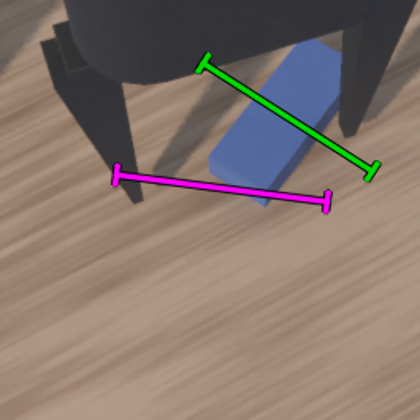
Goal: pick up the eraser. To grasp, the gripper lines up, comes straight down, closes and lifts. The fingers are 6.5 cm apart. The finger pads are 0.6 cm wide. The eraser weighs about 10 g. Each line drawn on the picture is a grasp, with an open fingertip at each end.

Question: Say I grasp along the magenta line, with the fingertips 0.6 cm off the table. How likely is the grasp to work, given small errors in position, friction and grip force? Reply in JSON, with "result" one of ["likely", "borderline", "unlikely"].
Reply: {"result": "unlikely"}
